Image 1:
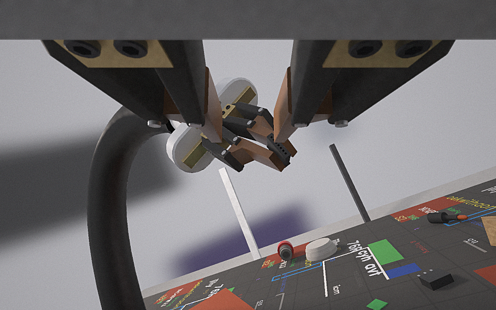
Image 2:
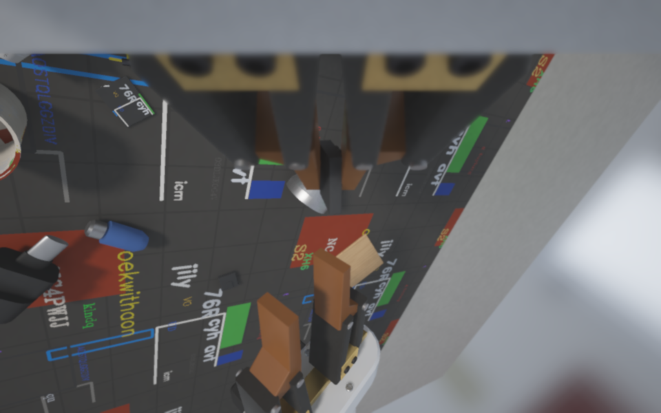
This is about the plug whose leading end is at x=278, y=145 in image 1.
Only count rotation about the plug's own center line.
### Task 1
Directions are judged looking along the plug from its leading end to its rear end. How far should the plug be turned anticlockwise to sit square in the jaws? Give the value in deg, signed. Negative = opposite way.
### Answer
13.0

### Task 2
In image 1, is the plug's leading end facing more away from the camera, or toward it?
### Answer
toward

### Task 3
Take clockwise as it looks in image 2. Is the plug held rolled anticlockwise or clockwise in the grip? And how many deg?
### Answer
anticlockwise, 13.0 degrees

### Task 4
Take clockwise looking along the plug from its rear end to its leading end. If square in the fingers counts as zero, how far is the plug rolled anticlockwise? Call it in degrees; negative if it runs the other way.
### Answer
13.0

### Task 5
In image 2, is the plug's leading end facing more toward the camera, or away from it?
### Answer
away
